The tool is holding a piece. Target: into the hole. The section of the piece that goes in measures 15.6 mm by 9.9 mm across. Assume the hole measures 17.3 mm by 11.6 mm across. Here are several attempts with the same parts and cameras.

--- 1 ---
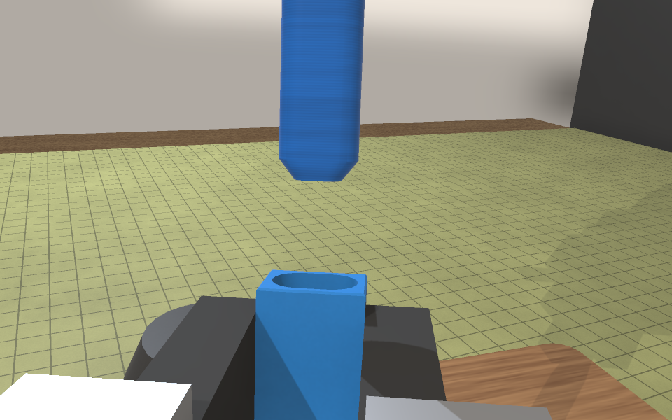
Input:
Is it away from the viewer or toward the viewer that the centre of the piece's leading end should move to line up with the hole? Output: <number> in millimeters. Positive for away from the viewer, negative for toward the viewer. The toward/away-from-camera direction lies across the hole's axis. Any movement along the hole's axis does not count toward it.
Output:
0.0
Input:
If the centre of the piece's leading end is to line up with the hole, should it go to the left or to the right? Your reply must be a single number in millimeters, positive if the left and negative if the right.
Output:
0.0
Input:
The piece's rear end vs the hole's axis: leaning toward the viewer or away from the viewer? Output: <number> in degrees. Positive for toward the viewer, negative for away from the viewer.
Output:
0
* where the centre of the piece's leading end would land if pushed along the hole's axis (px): [315, 280]
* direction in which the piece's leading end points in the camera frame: [-0.03, 0.99, 0.14]

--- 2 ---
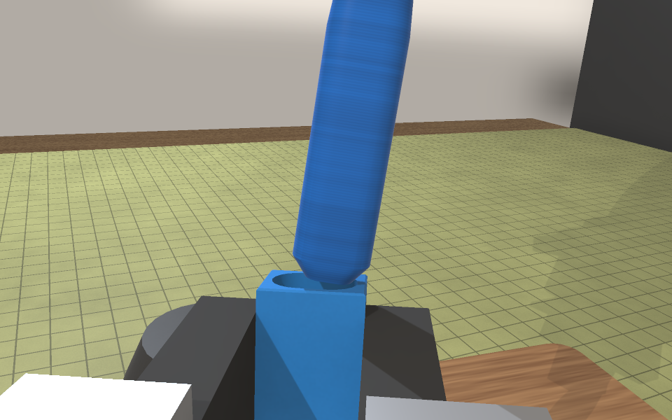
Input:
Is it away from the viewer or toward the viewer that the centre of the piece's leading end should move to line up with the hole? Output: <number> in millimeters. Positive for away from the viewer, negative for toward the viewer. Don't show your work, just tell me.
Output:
0.6
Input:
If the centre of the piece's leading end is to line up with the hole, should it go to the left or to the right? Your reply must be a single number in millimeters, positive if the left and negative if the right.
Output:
2.6
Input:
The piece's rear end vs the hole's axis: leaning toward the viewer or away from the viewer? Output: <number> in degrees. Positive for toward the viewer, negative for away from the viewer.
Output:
3
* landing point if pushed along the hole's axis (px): [328, 282]
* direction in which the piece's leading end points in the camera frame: [-0.16, 0.97, 0.18]

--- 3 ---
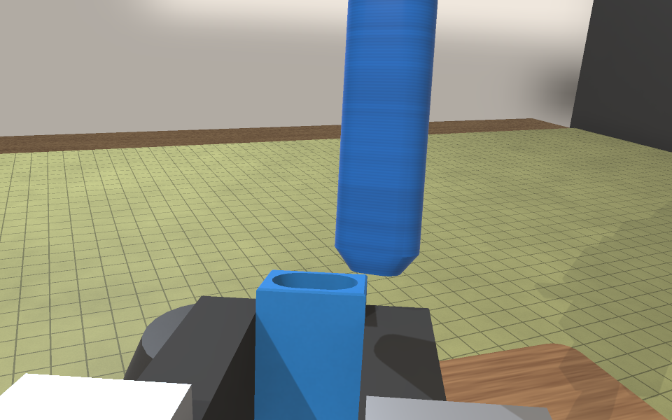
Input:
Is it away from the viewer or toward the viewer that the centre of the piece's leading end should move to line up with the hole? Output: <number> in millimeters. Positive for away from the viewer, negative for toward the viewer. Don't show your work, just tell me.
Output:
9.9
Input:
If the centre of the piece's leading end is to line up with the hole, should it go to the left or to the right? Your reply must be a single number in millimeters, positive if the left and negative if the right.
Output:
11.4
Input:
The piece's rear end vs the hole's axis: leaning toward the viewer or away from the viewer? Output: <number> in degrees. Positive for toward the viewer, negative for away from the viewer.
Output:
-1
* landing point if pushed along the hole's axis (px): [374, 297]
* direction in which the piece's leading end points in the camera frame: [-0.05, 0.99, 0.12]
